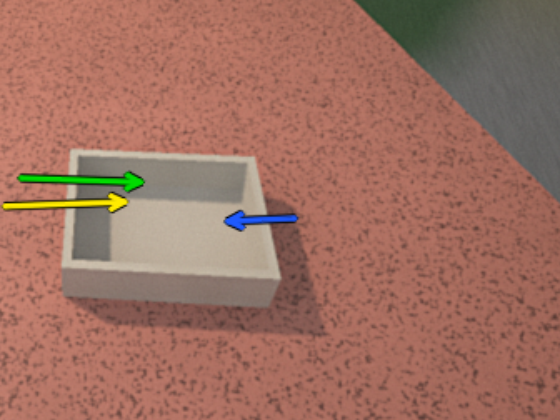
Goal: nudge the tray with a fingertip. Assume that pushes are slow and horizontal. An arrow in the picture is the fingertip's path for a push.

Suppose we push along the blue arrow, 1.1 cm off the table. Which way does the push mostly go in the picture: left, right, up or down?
left

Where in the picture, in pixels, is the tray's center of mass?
[162, 227]

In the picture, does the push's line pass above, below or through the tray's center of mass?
Through it

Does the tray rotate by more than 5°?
No
